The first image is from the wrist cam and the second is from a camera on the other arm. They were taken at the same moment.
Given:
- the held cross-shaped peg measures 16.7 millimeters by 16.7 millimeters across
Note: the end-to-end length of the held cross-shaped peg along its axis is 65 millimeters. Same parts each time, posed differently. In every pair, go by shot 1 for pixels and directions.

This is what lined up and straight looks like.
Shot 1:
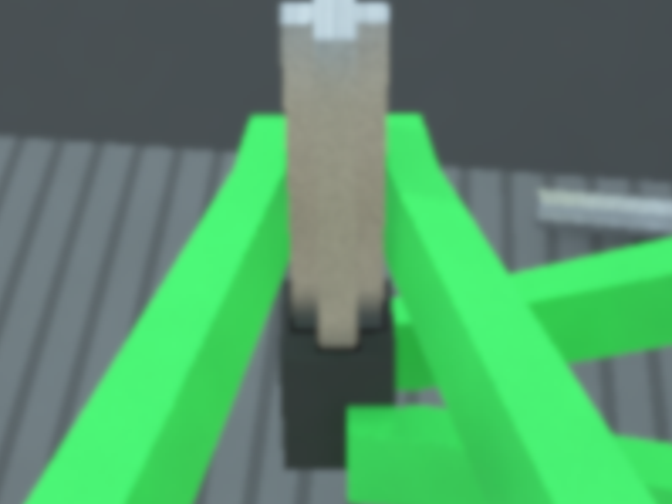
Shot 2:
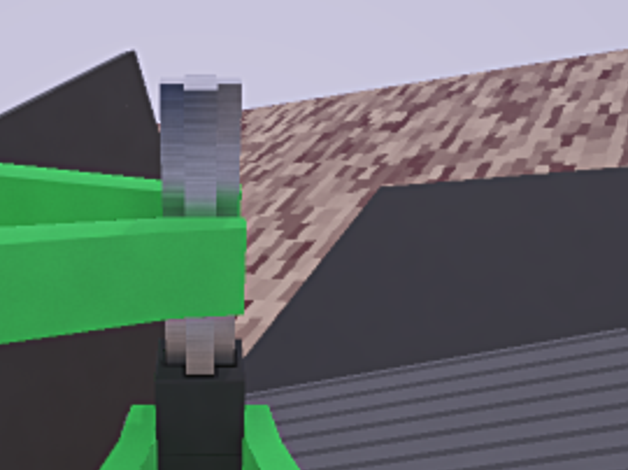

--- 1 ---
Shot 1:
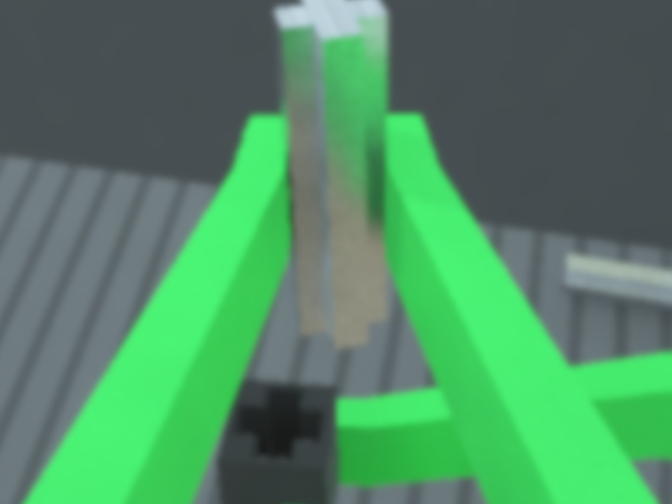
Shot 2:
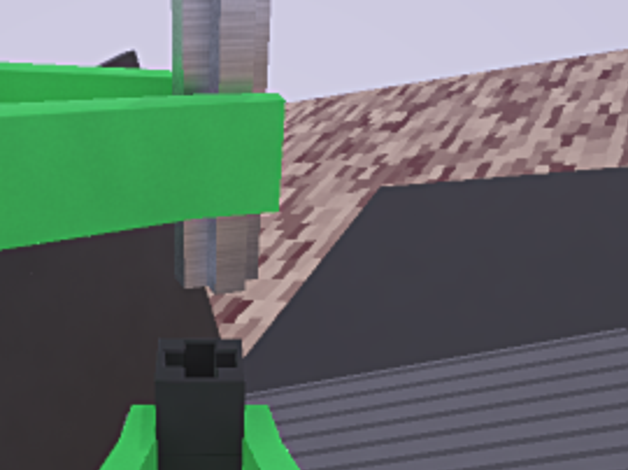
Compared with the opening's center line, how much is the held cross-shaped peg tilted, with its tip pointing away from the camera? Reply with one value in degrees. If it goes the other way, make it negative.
0
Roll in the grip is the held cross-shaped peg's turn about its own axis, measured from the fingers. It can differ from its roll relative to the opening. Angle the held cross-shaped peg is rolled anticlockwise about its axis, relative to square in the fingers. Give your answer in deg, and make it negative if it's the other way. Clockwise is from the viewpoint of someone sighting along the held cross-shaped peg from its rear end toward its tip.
+13
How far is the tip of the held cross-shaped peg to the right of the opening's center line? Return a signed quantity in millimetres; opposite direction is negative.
+12.8

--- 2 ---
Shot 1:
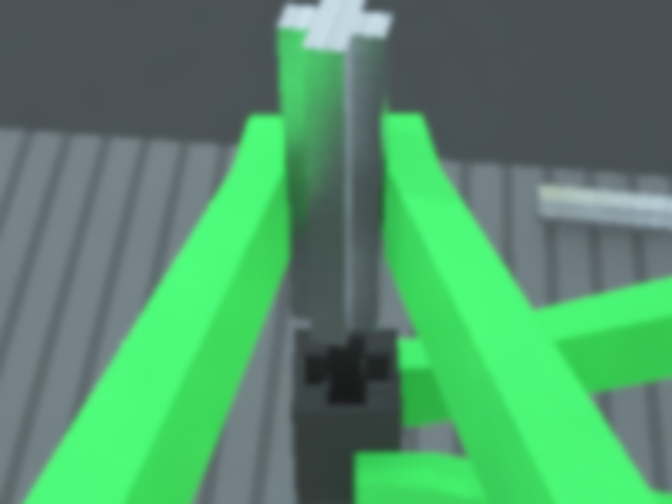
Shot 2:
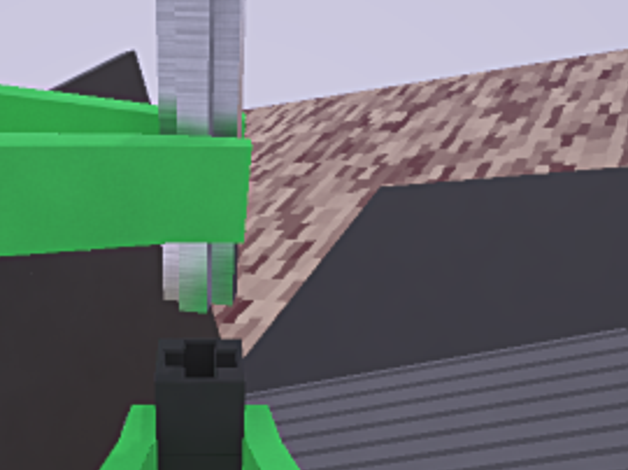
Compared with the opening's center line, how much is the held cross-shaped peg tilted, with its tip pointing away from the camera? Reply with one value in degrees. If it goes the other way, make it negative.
0
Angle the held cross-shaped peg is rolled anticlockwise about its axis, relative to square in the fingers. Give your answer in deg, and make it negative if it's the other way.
-12
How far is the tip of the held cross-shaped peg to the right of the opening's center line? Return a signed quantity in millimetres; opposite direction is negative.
-1.8
